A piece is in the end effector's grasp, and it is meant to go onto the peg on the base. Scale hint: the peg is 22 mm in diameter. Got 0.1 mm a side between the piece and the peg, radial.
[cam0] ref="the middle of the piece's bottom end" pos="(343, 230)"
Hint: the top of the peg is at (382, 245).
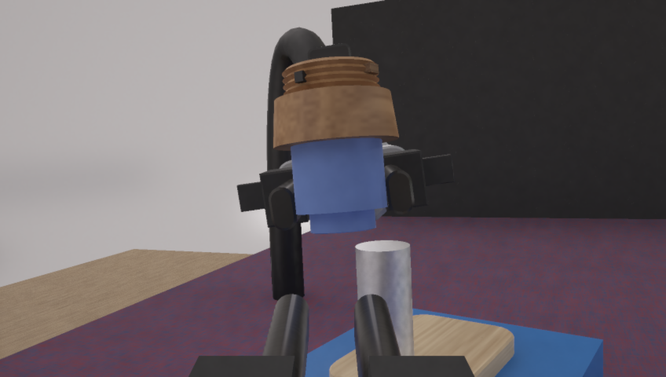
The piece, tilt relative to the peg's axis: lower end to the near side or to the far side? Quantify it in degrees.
Near side, 5.4°
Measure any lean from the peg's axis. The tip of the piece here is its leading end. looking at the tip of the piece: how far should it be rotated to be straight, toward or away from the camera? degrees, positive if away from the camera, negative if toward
+5.4°
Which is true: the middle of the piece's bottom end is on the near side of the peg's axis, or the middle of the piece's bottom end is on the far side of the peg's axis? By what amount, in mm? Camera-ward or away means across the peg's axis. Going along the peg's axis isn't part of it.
Far side, 1.8 mm
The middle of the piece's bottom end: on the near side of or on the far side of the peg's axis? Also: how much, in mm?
Far side, 1.8 mm
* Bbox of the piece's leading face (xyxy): [310, 226, 375, 234]
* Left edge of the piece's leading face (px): (310, 232)
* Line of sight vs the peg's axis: 78.4°
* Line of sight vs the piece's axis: 85.6°
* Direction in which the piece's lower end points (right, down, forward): [0.08, 1.00, 0.00]
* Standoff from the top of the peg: 6.6 mm
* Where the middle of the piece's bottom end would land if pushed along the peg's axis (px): (344, 246)
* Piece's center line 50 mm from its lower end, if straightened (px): (337, 106)
